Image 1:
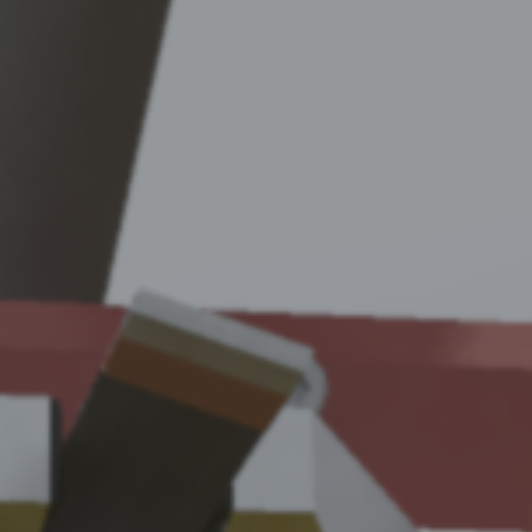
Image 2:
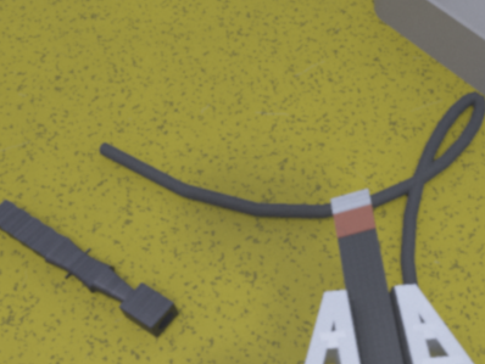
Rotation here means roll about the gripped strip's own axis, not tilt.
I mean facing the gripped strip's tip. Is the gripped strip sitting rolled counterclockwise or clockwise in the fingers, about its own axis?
Clockwise
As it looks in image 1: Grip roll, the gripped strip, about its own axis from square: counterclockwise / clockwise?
Clockwise
